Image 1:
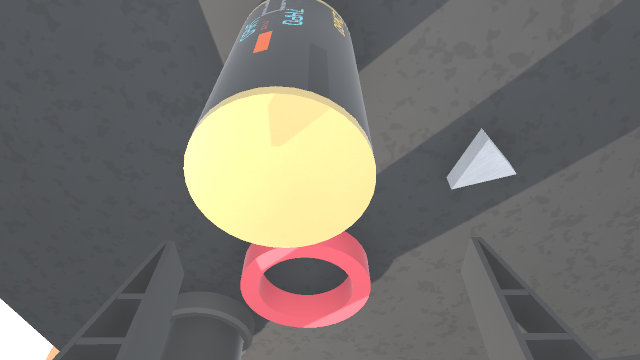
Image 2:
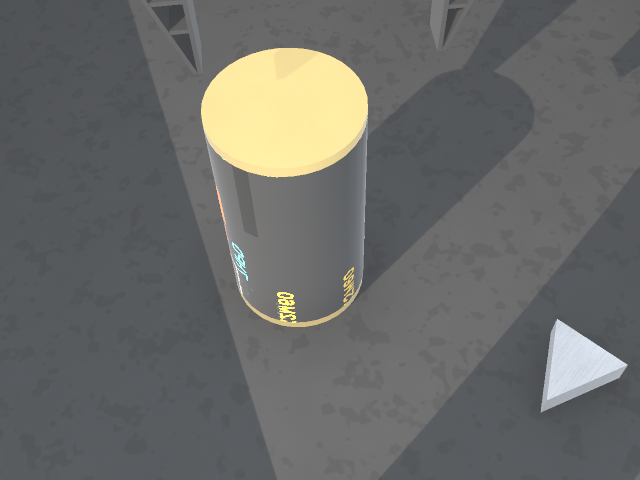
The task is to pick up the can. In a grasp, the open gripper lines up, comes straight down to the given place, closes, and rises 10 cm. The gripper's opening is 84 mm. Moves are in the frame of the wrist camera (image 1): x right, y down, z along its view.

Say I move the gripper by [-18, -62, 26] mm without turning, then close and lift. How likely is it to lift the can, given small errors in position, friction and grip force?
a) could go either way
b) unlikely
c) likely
b
